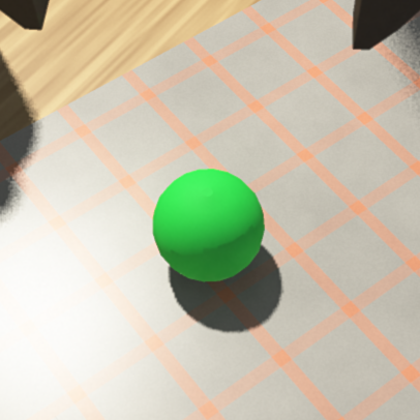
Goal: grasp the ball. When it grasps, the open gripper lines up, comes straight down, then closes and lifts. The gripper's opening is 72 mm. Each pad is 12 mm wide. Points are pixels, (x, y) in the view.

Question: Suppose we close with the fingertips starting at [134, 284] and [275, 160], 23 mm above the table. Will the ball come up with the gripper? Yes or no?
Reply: Yes
